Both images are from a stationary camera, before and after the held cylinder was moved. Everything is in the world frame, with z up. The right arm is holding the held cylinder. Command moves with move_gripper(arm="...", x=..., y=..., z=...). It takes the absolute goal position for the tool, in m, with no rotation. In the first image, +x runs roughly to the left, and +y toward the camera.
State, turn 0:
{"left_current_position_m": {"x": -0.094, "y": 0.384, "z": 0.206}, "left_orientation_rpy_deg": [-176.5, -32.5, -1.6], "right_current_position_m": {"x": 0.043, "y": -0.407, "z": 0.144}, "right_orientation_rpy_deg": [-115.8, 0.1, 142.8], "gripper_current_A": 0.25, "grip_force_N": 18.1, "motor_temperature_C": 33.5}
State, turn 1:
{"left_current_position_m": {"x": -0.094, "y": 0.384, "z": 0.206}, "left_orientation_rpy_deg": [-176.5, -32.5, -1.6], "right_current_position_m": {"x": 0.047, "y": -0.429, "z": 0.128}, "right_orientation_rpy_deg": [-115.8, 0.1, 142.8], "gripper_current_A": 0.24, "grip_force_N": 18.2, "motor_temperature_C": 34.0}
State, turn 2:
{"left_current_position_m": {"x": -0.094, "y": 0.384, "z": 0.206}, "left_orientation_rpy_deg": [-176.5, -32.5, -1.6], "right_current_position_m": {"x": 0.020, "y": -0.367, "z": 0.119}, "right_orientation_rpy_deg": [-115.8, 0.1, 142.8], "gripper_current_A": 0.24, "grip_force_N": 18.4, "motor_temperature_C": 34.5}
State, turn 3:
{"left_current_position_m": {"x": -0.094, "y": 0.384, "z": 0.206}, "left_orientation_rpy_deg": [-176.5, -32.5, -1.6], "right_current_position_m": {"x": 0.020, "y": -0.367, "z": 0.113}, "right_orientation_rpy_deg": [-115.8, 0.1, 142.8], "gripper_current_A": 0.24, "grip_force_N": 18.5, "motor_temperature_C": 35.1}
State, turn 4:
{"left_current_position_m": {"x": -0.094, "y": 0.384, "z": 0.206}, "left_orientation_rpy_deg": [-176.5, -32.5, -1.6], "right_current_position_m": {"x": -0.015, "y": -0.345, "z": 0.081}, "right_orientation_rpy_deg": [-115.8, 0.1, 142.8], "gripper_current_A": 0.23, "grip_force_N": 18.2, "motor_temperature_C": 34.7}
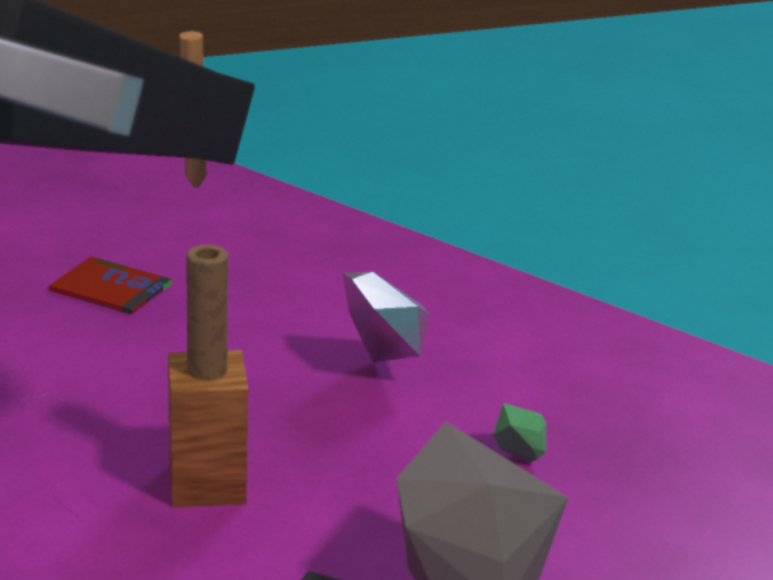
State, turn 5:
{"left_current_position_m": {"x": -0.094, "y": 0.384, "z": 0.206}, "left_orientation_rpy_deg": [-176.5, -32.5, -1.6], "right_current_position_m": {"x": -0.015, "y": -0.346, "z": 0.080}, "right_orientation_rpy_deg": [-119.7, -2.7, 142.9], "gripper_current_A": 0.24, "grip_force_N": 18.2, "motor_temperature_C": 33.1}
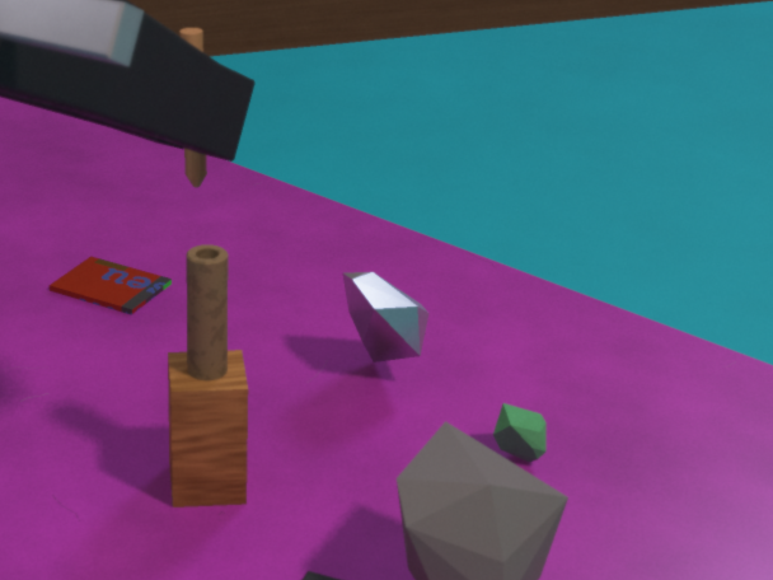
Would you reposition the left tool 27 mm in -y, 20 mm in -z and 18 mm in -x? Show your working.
Now at {"x": -0.094, "y": 0.384, "z": 0.206}
Move by {"x": -0.018, "y": -0.027, "z": -0.020}
x: -0.094 - 0.018 = -0.112
y: 0.384 - 0.027 = 0.357
z: 0.206 - 0.020 = 0.186
Answer: move_gripper(arm="left", x=-0.112, y=0.357, z=0.186)
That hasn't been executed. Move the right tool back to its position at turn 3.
move_gripper(arm="right", x=0.020, y=-0.367, z=0.113)
